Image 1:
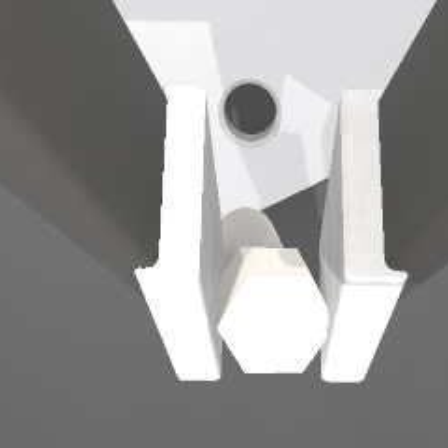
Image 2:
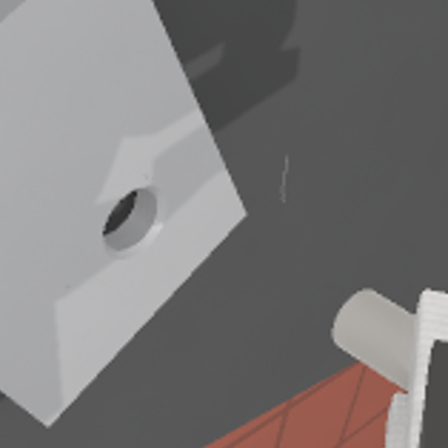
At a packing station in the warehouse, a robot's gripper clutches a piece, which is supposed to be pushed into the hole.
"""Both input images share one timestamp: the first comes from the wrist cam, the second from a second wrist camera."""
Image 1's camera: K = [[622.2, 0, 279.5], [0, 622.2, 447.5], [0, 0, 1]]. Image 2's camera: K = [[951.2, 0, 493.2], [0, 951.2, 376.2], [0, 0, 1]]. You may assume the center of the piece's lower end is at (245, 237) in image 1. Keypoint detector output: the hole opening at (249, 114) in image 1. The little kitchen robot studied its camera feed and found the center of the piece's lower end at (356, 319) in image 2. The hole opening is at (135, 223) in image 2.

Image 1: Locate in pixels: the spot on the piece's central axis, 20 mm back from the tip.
(258, 275)
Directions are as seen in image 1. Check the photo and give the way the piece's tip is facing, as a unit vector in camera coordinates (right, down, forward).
[-0.16, -0.59, 0.79]
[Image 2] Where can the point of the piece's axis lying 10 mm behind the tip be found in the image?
(397, 344)
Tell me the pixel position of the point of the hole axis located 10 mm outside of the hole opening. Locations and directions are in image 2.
(176, 250)
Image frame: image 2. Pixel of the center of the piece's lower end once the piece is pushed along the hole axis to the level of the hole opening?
(176, 201)
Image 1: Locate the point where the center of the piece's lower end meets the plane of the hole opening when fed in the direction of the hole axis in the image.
(251, 158)
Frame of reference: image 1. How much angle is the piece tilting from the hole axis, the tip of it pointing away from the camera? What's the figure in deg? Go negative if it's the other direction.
8
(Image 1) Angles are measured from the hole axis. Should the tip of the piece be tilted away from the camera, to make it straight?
No
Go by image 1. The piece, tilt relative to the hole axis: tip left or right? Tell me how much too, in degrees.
8° left
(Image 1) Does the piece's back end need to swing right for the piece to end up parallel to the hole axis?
No
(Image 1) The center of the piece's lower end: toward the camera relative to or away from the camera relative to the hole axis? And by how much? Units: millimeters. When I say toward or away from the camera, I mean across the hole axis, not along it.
10 mm away
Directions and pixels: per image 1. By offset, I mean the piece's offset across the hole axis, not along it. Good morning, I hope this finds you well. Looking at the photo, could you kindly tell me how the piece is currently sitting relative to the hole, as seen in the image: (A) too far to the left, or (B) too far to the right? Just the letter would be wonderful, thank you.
B
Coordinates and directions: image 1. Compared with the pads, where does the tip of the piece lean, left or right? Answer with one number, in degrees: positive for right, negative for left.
-9
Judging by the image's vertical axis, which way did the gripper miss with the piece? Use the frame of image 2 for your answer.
Up
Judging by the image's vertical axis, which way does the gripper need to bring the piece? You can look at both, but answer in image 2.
Down
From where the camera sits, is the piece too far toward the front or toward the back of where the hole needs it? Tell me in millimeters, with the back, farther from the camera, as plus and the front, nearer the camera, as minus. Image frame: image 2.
+7 mm
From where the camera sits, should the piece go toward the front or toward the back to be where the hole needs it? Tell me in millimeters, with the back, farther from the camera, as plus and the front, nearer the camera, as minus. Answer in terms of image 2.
-7 mm
